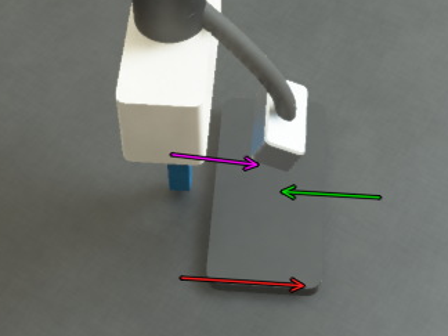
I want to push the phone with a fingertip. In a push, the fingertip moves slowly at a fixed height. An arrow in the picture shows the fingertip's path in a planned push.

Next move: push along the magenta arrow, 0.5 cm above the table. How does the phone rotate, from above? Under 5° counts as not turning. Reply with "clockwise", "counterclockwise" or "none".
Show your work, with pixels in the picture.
The push goes from (171, 154) to (256, 164).
In the picture, it goes mostly right.
The center of mass is at (269, 191).
The push's line passes above the center of mass.
Pushing right, above the center of mass, turns it clockwise.
Answer: clockwise
